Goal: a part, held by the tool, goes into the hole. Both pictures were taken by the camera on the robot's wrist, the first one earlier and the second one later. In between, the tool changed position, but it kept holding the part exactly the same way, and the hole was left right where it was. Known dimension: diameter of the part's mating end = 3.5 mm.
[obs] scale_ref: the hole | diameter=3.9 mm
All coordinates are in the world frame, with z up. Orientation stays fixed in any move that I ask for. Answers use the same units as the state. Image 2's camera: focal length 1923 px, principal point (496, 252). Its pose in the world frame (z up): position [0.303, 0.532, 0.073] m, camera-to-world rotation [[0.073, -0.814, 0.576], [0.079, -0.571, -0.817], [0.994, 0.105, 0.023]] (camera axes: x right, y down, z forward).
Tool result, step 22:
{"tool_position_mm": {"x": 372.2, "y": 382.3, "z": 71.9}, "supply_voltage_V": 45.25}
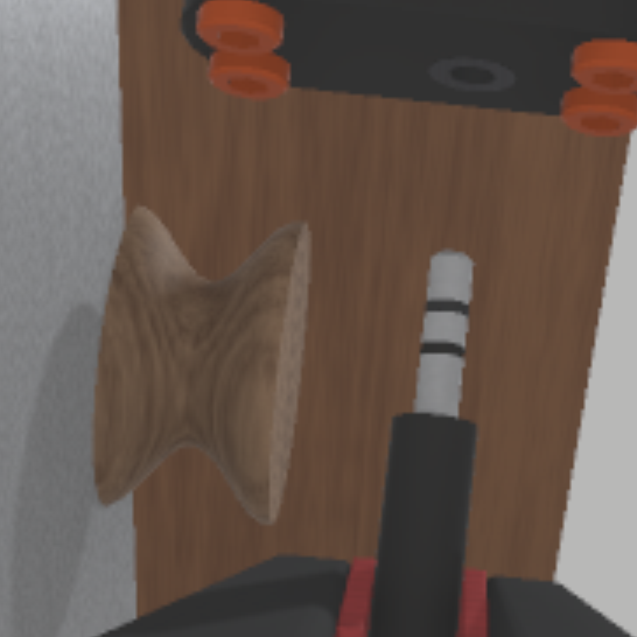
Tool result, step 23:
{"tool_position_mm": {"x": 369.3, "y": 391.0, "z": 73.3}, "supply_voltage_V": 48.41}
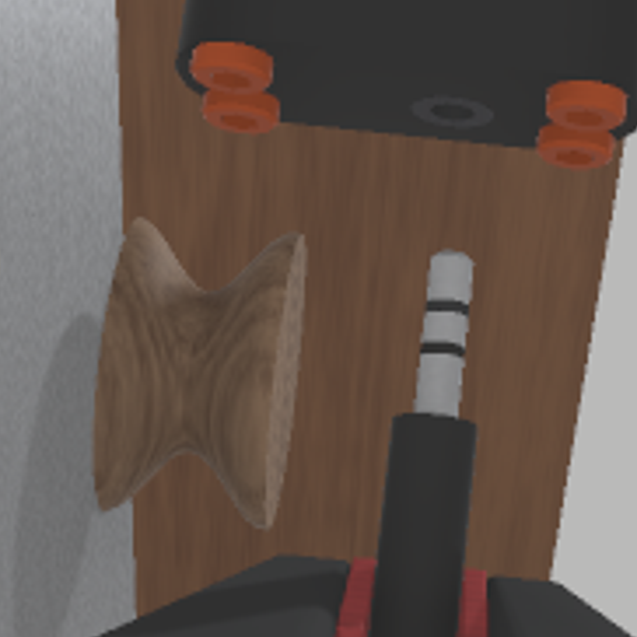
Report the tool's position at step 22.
{"x": 372.2, "y": 382.3, "z": 71.9}
